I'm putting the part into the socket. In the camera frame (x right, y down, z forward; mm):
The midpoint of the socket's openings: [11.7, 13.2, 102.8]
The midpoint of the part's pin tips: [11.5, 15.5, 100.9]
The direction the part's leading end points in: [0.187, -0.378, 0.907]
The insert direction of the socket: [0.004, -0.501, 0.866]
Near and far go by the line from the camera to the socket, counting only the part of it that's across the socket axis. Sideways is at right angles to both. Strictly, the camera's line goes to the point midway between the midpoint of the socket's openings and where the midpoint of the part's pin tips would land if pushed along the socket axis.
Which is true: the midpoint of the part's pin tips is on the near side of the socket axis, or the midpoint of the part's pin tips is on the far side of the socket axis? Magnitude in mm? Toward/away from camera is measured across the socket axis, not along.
Far side, 1.0 mm
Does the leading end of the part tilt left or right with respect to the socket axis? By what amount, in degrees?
Right, 9 degrees
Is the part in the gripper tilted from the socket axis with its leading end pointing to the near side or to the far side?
Far side
